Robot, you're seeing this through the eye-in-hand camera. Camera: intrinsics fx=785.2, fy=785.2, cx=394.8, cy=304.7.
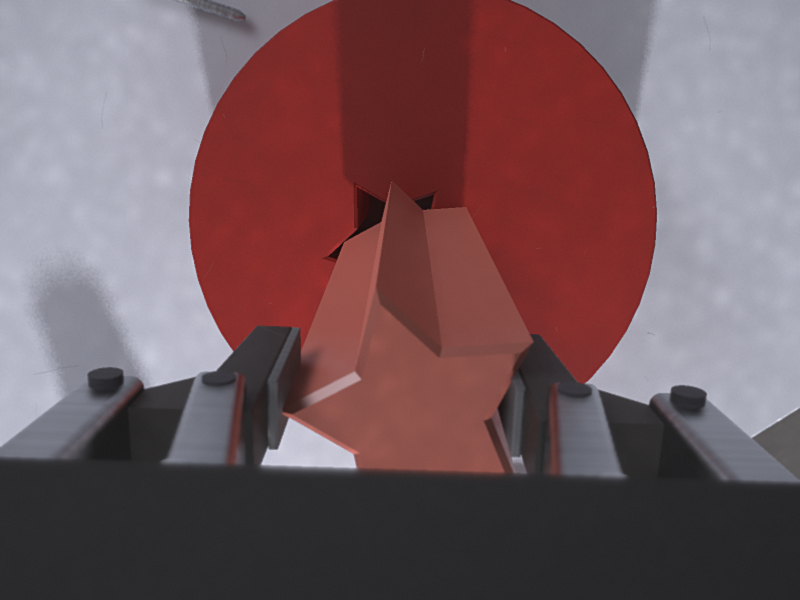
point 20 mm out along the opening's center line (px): (385, 254)
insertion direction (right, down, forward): [0.07, -0.24, 0.97]
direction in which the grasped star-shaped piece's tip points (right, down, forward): [0.01, -0.27, 0.96]

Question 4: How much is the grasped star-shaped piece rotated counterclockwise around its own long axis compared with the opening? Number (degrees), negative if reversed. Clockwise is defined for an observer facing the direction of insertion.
-14

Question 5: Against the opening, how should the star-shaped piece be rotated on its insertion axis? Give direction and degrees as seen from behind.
Anticlockwise 14°
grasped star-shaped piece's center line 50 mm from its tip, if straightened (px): (401, 276)

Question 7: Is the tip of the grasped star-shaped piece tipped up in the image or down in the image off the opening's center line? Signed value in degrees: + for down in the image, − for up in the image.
-1
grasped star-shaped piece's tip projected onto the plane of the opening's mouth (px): (411, 239)
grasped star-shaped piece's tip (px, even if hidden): (410, 243)

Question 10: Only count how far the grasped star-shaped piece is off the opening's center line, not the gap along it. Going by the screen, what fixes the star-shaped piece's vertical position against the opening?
Bring it lower

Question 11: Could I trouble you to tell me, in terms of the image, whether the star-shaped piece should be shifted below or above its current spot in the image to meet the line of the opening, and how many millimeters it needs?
Below, 1.6 mm

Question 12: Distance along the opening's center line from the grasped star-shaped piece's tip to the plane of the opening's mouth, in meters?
Hard to tell from nearly end-on: probably 0.0010 to 0.0270 m. A side view would settle it.
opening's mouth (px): (390, 243)
